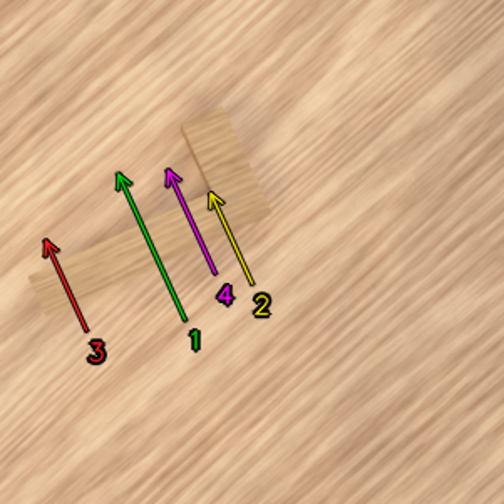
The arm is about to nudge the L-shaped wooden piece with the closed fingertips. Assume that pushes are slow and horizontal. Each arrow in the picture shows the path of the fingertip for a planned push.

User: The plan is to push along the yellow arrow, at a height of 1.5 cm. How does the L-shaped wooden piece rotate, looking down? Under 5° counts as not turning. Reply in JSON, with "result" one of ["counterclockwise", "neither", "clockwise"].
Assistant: {"result": "counterclockwise"}

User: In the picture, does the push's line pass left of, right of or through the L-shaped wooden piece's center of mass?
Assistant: Right of it

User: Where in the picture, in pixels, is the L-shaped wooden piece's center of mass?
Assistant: (165, 222)

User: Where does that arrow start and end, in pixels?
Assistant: From (252, 284) to (210, 193)
